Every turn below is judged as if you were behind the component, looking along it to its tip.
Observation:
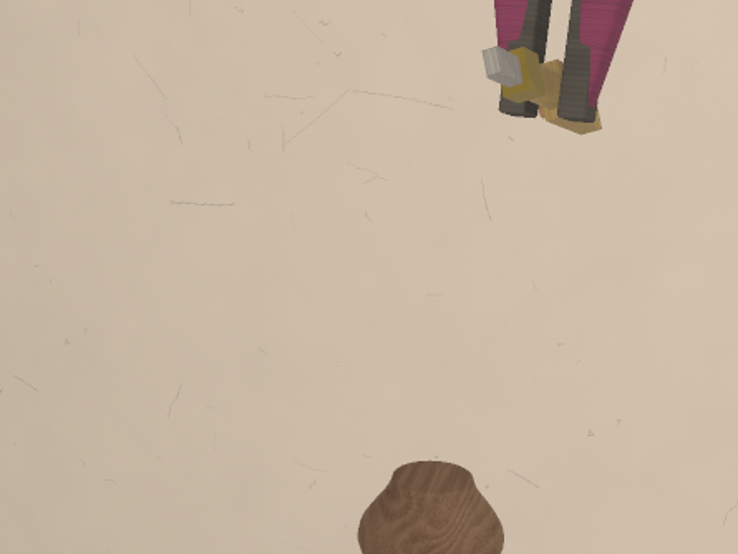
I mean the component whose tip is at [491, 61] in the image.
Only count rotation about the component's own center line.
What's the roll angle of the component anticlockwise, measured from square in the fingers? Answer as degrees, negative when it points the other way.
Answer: -19.8
